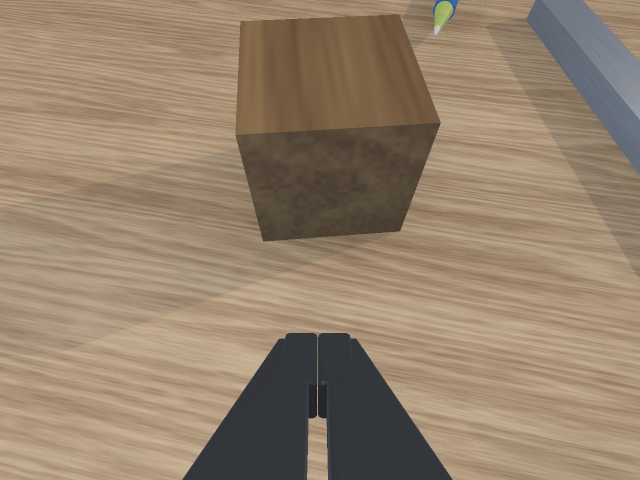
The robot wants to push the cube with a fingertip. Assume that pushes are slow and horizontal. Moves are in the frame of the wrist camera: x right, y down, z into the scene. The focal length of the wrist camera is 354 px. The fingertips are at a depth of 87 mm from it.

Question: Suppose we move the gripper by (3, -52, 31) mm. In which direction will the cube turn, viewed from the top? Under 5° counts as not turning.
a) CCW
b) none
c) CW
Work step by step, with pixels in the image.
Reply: The push goes from (317, 348) to (327, 163).
In the image, it goes mostly up.
The center of mass is at (326, 135). Projected to the push's height, it's at (327, 122).
The push's line passes through the center of mass.
Pushing up, through the center of mass, slides it with almost no turn.
Answer: b

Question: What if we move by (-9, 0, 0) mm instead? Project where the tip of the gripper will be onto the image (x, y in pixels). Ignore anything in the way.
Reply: (280, 348)
